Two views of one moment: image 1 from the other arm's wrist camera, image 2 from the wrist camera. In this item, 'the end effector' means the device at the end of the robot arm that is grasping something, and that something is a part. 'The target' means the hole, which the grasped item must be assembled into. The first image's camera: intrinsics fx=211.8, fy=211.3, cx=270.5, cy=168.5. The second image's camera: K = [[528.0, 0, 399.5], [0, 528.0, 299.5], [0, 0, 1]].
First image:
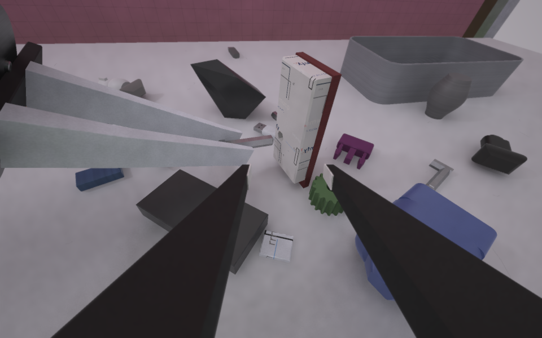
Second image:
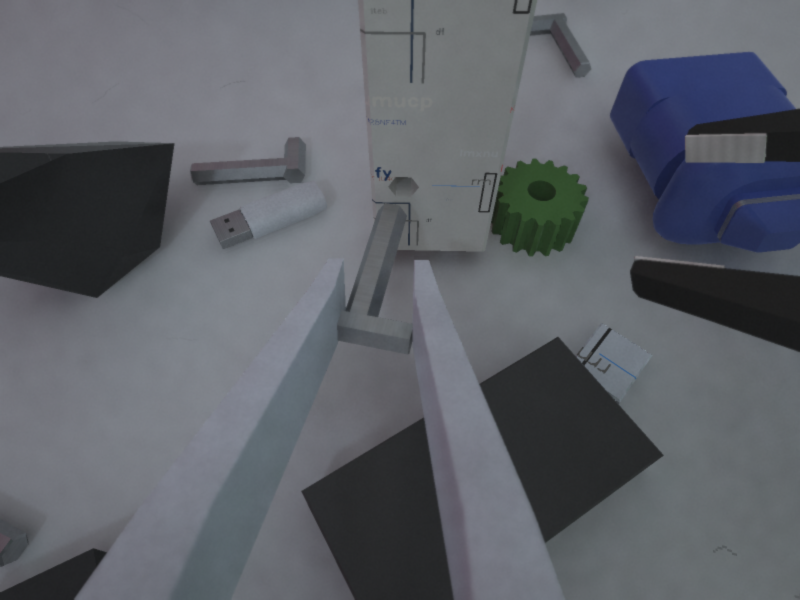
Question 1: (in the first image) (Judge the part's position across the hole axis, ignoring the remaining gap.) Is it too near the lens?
No
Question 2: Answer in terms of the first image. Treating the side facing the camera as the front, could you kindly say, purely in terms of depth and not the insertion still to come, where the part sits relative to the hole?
Behind it
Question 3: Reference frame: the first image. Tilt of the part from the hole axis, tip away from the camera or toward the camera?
toward
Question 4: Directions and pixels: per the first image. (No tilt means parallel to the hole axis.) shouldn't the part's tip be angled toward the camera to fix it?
no
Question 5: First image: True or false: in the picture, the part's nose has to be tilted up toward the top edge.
True
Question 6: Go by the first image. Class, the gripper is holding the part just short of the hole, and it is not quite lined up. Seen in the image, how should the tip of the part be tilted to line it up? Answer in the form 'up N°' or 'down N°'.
up 7°
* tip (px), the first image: [272, 140]
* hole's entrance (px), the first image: [280, 136]
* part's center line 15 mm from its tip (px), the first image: [254, 142]
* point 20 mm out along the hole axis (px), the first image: [258, 142]
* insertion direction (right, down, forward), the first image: [0.88, -0.30, 0.36]
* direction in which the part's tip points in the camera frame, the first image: [0.96, -0.17, 0.24]
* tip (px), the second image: [392, 211]
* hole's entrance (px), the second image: [403, 187]
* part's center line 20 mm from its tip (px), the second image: [376, 264]
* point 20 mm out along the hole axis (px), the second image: [401, 239]
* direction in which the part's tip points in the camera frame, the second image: [0.22, -0.82, 0.52]
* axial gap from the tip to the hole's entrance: 6.0 mm
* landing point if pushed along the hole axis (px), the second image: [393, 197]
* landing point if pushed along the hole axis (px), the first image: [278, 138]
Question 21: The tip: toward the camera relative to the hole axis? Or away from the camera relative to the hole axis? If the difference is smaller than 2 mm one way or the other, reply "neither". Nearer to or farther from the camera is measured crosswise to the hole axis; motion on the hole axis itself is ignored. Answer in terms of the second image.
away
